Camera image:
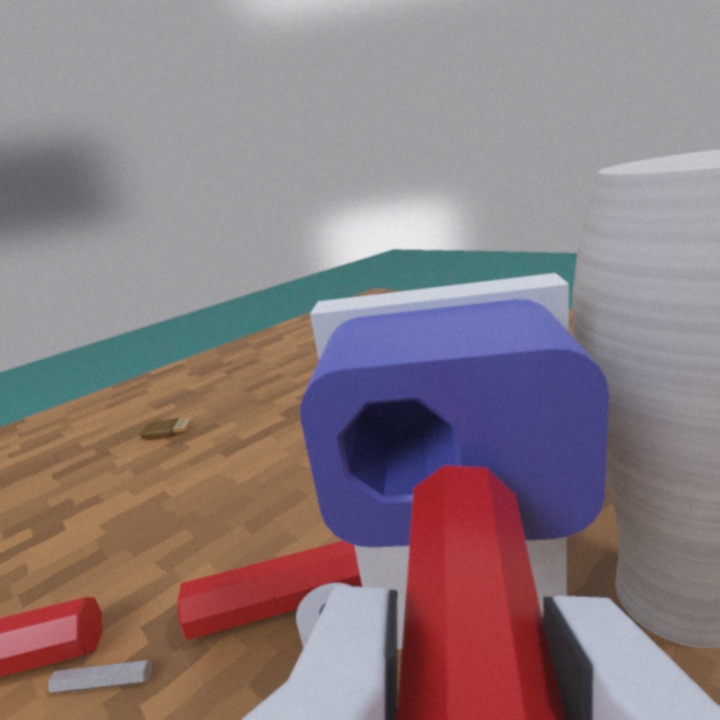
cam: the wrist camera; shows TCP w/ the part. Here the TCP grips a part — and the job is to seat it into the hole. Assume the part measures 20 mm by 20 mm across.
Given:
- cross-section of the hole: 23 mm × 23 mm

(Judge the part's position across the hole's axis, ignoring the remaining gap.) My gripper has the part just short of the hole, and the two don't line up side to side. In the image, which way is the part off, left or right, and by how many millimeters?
Right, 12.3 mm
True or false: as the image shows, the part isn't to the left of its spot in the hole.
True
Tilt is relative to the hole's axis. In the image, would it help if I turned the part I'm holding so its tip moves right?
No
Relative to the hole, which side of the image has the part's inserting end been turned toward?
Right
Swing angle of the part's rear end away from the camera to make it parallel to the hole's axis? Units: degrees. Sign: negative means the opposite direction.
0
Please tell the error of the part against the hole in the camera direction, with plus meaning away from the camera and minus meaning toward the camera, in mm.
+10.2 mm
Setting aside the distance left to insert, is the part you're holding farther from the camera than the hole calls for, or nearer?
Farther
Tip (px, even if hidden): (462, 505)
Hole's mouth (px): (399, 453)
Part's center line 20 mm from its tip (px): (467, 582)
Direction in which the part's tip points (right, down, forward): [0.14, -0.38, 0.91]
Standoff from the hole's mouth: 4.4 mm
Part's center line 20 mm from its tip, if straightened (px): (473, 582)
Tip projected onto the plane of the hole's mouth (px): (460, 491)
